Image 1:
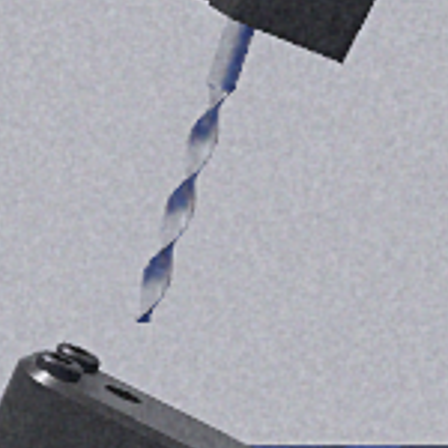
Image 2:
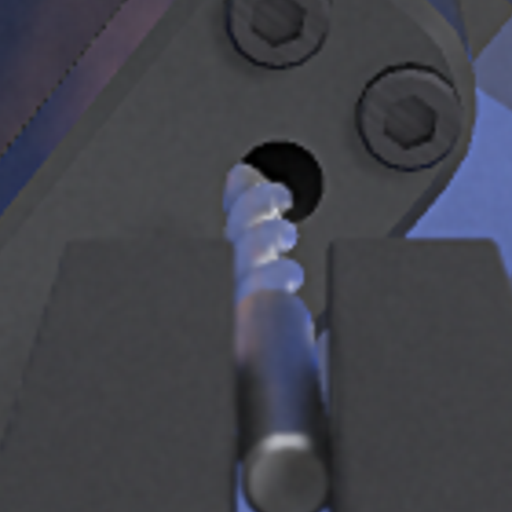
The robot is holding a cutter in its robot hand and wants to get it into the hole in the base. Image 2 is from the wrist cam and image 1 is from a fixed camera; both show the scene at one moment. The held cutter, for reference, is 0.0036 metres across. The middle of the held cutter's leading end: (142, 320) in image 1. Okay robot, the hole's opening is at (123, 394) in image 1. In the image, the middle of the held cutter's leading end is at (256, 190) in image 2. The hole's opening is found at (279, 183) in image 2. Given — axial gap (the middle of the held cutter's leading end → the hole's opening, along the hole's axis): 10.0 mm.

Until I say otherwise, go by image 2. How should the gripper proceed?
Swing the cutter's tail end 6 degrees further from the camera, pivoting on its leading end. Move the cutter 1.3 mm to the right and 2.7 mm further from the camera. Then push it straight in.
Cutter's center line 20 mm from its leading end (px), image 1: (192, 169)
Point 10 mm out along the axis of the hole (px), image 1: (156, 323)
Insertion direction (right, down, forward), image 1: [-0.38, 0.90, 0.20]
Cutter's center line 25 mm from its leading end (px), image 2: (267, 297)
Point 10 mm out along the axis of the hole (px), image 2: (279, 239)
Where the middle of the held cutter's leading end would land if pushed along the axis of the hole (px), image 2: (256, 137)
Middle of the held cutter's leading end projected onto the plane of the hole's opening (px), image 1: (109, 392)
